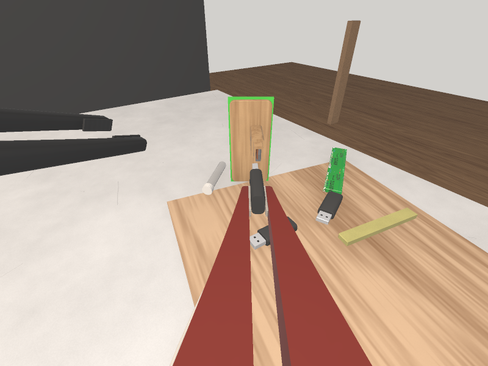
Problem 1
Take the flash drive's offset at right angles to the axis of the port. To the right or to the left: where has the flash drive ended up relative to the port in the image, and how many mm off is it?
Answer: To the left, 4 mm
